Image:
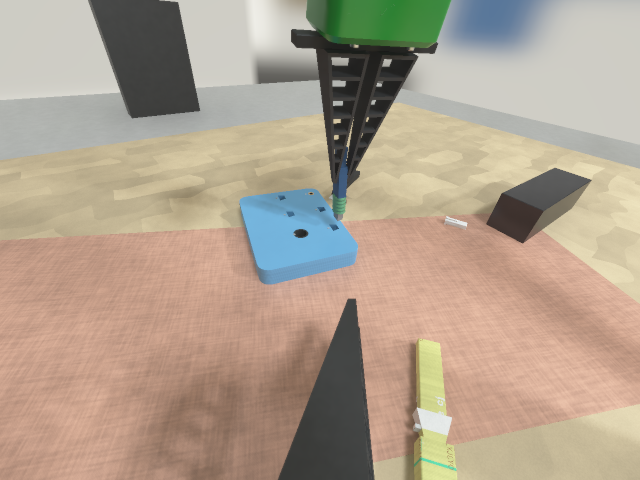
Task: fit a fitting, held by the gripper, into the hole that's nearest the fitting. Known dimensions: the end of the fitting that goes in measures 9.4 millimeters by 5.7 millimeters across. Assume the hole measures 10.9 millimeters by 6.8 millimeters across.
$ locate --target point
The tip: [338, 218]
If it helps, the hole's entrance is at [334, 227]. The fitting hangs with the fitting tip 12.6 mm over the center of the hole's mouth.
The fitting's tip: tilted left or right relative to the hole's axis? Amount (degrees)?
3 deg right

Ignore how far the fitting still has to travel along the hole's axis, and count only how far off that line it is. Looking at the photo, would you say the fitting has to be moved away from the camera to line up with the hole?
Yes

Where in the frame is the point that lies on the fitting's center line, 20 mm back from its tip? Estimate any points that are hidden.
[339, 199]

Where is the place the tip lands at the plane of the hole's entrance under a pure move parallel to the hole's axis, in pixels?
[337, 229]

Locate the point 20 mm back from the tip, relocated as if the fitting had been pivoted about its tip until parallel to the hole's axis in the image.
[340, 199]

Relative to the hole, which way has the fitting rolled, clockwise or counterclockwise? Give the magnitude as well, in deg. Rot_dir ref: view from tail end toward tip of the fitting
Can't tell exactly from this view: somewhere between 6 deg clockwise and 35 deg counterclockwise. I'd look again from closer, or from another side.

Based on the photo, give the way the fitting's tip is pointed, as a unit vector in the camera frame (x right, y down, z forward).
[0.00, 0.79, 0.61]
